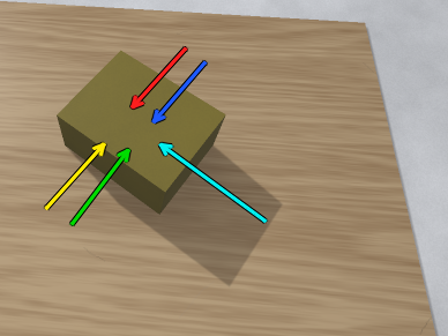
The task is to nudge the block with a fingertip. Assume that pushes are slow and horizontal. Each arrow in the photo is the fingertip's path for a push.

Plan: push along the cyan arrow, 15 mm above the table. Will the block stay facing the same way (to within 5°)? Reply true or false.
true
